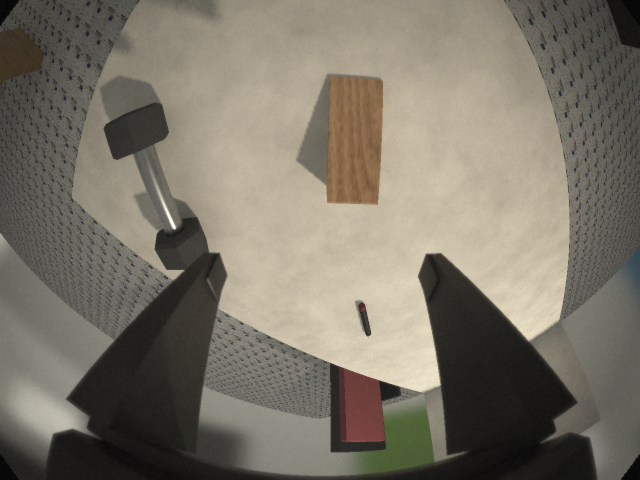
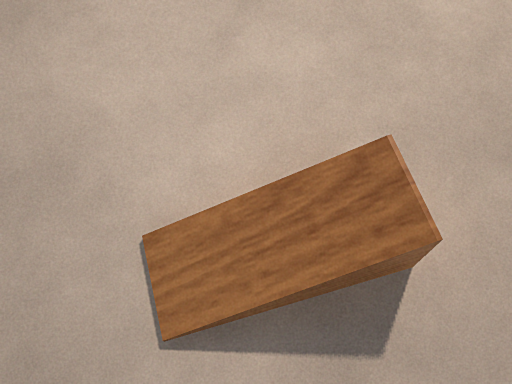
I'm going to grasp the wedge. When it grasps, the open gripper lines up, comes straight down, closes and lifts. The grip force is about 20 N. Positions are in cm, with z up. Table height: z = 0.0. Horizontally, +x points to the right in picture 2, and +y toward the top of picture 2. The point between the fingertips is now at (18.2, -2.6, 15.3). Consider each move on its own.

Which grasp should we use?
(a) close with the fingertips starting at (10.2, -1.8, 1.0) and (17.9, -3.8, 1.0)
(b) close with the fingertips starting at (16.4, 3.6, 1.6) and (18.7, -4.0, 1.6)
(b)
